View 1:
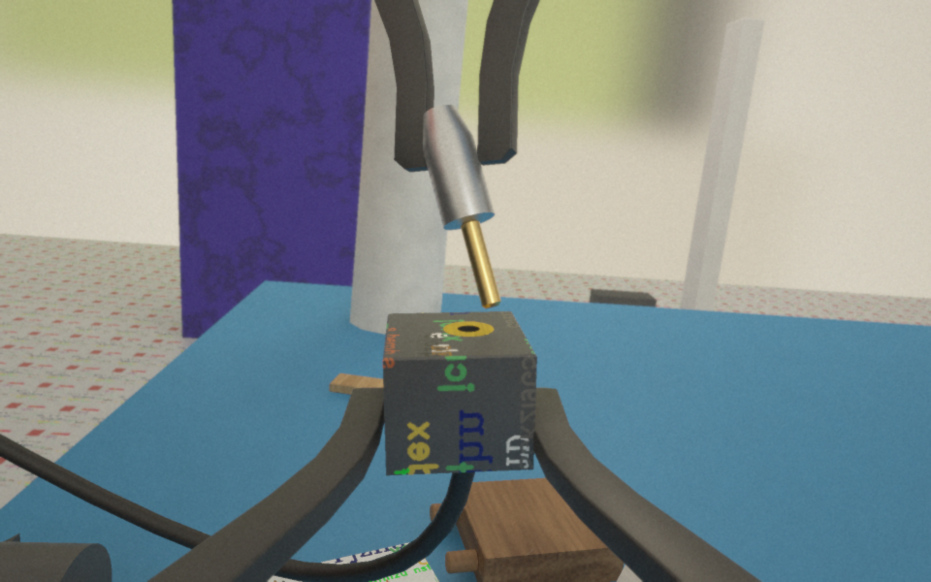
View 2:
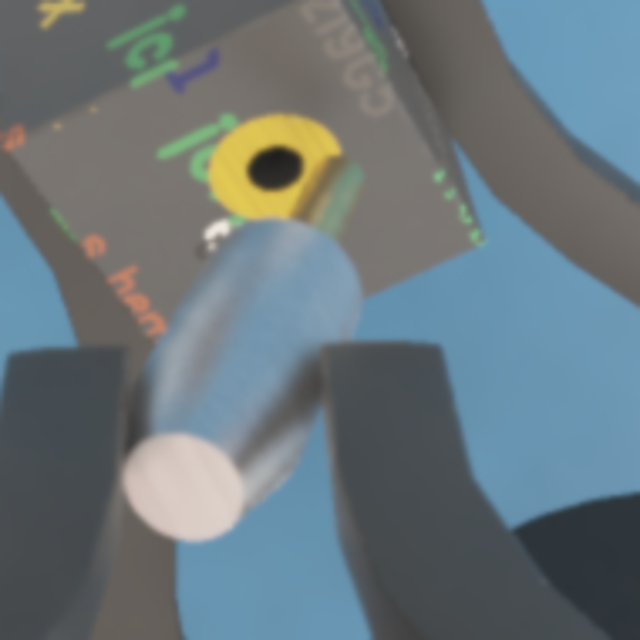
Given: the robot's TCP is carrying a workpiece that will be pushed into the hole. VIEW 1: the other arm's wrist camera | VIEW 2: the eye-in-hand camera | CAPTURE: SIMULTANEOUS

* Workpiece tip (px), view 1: (492, 306)
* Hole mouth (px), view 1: (468, 328)
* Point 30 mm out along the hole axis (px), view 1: (469, 177)
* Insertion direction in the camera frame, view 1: [0.00, 0.97, 0.24]
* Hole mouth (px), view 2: (275, 168)
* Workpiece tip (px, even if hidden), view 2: (339, 176)
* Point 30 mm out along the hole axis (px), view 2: (339, 456)
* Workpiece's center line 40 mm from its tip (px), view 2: (192, 470)
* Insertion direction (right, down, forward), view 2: [-0.11, -0.56, 0.82]
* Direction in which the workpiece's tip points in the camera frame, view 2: [0.27, -0.35, 0.90]
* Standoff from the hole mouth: 4 mm
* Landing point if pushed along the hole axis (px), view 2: (330, 139)
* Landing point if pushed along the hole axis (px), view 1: (492, 328)

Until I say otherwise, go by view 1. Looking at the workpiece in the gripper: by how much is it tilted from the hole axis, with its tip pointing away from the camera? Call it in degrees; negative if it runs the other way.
-20

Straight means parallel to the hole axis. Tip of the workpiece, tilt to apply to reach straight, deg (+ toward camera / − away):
-20°

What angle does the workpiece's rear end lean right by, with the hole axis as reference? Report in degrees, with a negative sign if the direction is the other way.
-16

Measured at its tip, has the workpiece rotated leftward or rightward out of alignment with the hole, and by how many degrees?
Rightward, 16°

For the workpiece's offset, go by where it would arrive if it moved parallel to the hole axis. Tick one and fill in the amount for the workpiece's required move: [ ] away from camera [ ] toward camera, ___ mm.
Toward camera, 1 mm

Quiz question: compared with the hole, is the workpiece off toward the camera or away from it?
Away from it

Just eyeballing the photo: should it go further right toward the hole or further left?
It should go further left.

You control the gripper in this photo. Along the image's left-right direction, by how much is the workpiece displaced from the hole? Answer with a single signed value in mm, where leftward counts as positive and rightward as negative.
-5 mm

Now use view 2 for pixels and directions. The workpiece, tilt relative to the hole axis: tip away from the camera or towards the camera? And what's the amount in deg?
Away, 18°
